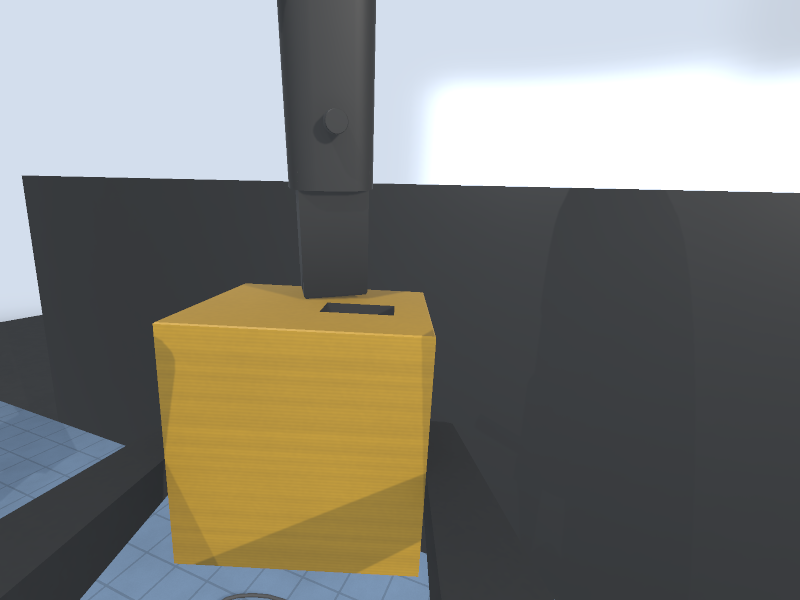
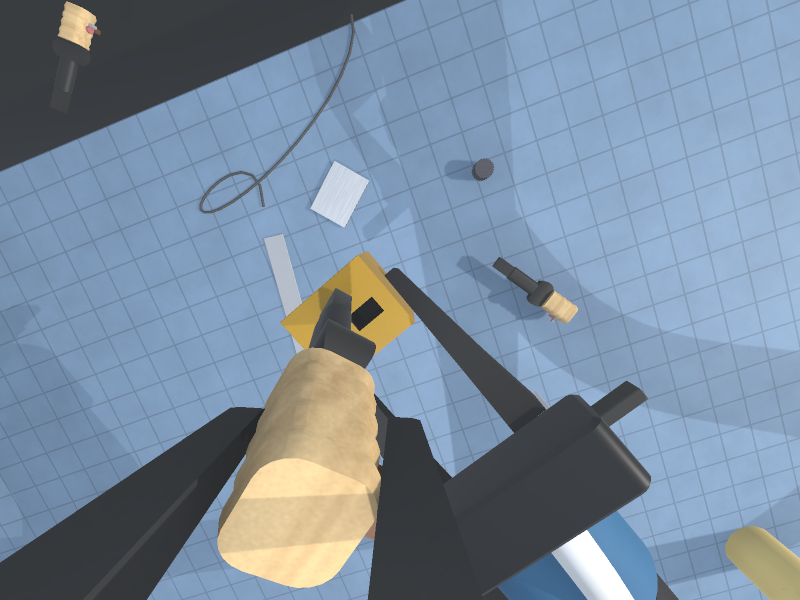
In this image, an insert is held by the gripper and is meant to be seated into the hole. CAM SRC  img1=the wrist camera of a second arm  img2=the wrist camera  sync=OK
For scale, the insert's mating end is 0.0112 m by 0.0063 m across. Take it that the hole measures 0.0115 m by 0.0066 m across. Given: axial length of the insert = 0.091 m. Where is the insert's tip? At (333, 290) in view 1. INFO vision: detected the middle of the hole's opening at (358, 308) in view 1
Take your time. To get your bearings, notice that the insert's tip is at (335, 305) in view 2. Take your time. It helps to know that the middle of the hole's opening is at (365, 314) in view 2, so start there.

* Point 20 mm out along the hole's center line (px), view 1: (362, 179)
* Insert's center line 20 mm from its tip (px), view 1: (331, 176)
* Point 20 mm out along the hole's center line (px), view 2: (358, 326)
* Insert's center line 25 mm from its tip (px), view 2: (331, 332)
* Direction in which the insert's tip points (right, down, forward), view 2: [-0.09, -0.31, 0.95]
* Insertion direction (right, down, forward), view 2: [0.03, -0.17, 0.99]
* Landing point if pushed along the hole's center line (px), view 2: (336, 304)
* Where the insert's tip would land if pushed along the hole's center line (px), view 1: (333, 295)

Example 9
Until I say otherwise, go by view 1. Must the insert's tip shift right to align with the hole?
Yes

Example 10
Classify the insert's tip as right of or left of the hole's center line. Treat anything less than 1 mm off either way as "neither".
Left

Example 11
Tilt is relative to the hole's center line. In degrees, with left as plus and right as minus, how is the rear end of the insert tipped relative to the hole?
+2°

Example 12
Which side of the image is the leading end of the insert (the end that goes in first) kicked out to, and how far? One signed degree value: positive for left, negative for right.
-2°

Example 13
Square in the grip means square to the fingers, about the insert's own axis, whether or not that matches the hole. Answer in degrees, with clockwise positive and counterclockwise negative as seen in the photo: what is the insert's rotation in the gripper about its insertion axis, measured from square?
+28°

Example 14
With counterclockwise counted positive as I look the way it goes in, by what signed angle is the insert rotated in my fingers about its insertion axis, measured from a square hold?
-28°

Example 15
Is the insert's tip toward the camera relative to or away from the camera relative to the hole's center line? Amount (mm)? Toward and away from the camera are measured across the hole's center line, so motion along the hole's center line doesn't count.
9.7 mm away

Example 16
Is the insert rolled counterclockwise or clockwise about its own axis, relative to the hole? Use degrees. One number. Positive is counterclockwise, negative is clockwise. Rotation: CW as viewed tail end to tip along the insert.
19

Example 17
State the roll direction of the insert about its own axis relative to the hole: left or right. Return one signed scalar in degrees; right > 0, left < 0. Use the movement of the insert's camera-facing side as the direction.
19

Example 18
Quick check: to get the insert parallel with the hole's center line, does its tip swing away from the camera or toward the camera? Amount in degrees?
11° toward

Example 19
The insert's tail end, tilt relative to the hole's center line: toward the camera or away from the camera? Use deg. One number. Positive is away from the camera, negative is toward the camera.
-11

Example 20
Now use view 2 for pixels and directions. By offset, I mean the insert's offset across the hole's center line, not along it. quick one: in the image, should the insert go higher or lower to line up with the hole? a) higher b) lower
b

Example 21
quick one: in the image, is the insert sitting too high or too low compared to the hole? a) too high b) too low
a
